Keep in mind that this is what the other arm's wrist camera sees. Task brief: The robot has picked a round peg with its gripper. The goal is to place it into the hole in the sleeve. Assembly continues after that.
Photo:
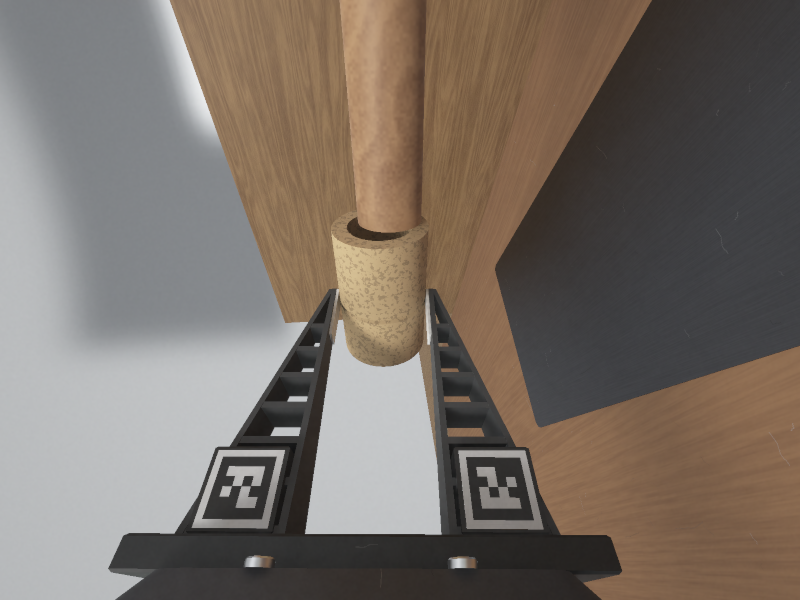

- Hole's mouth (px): (380, 225)
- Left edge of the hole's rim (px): (346, 226)
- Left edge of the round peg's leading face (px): (358, 220)
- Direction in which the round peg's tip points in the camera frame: [0.01, 0.83, 0.56]
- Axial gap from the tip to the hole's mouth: 0.7 mm
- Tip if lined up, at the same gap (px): (379, 223)
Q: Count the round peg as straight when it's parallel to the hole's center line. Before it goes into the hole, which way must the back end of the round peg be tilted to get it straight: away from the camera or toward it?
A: The back end must be tilted 3° toward the camera.
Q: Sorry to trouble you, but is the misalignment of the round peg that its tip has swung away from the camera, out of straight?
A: No
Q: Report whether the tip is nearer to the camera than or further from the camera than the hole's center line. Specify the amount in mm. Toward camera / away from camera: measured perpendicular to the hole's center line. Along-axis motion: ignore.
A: Further, 2.3 mm
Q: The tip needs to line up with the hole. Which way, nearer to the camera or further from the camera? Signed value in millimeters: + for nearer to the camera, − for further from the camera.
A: 2.3
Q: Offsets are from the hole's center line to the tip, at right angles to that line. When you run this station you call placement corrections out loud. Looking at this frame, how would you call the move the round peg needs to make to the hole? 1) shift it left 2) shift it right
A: 1
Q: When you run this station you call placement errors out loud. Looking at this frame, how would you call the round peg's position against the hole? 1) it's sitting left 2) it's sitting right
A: 2
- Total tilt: 3°
